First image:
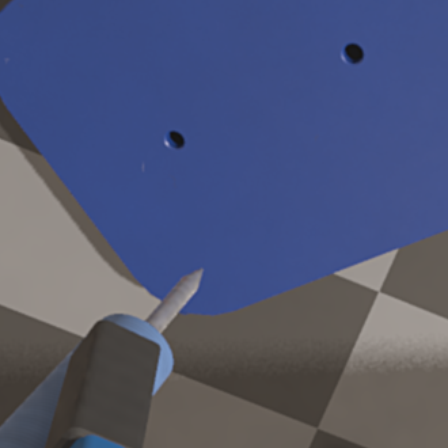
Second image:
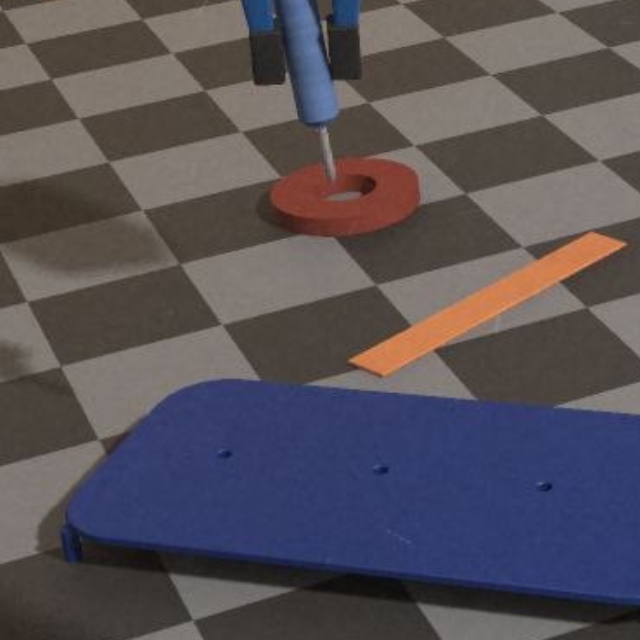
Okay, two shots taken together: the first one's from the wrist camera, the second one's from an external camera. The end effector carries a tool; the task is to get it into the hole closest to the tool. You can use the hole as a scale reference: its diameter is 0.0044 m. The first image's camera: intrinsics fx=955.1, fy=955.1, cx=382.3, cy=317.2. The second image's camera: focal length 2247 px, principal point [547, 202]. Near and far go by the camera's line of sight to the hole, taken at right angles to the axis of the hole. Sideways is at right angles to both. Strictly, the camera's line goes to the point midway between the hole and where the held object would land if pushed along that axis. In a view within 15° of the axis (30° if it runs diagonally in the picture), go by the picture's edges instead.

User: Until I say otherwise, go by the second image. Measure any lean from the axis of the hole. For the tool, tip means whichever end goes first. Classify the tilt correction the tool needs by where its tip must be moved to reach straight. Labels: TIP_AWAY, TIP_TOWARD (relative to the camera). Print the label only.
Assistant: TIP_AWAY
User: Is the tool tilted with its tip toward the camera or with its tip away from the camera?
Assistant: It's tilted 5.9° with its tip toward the camera.
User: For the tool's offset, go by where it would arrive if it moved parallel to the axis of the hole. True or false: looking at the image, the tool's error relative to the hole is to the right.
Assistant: False
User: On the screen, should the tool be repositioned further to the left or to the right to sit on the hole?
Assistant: It should be repositioned further to the right.
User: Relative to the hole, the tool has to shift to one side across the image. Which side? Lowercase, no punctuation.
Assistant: right
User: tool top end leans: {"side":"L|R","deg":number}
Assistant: {"side":"L","deg":4.0}
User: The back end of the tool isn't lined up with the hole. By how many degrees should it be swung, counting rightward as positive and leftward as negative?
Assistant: +4.0°
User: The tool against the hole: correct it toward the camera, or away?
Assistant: toward the camera
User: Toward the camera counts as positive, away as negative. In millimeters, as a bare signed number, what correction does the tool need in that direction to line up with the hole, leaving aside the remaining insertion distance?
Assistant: 3.5
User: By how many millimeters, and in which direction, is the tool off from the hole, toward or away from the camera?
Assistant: 3.5 mm away from the camera
